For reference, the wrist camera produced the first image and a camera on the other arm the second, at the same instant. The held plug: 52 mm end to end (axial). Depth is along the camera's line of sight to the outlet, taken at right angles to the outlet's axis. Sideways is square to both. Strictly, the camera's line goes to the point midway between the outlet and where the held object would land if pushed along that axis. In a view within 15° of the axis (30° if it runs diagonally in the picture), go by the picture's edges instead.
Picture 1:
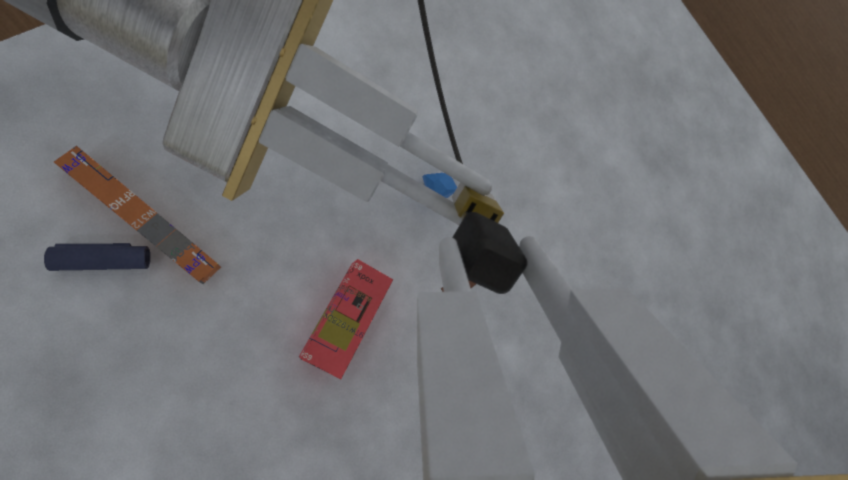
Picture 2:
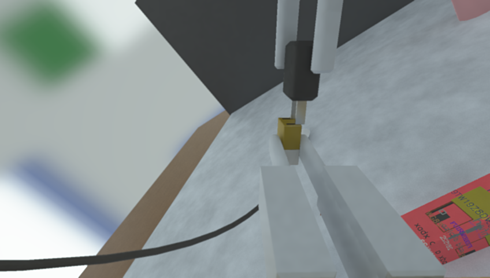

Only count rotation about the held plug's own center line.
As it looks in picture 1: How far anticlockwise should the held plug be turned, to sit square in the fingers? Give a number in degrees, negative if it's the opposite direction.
27
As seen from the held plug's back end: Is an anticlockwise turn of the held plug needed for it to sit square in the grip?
Yes
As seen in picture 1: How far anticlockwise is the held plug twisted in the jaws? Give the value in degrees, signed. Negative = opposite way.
-27
